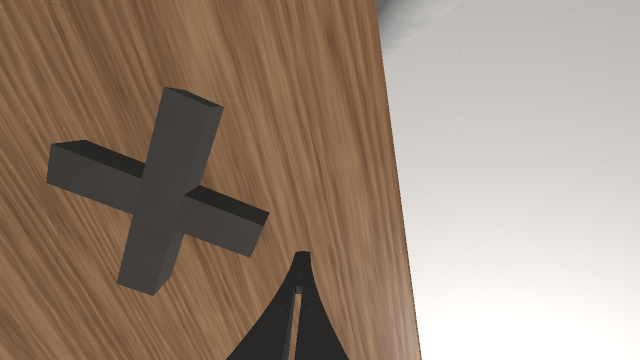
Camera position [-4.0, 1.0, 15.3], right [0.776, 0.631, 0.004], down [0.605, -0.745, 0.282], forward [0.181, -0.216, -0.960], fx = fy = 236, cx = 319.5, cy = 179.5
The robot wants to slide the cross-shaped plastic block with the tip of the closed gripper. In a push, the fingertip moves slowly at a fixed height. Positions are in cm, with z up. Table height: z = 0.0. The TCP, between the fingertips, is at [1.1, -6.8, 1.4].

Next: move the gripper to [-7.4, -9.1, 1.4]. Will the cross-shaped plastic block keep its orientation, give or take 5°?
Yes.
